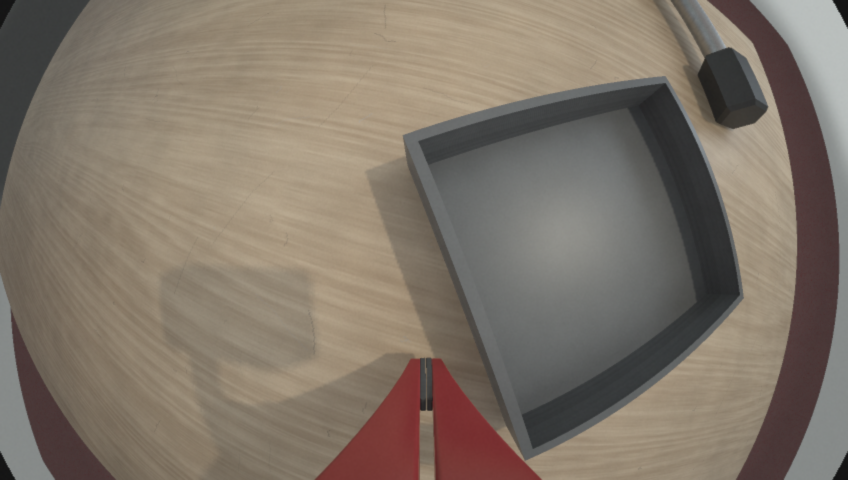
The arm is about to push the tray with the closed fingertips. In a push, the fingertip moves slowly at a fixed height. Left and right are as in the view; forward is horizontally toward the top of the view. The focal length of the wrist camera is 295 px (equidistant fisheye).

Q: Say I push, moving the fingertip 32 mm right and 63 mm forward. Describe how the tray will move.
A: It slides, and turns clockwise by about 20° (seen from above).

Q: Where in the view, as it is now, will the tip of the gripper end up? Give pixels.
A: [512, 191]

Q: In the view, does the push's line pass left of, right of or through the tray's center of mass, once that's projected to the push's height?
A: Left of it
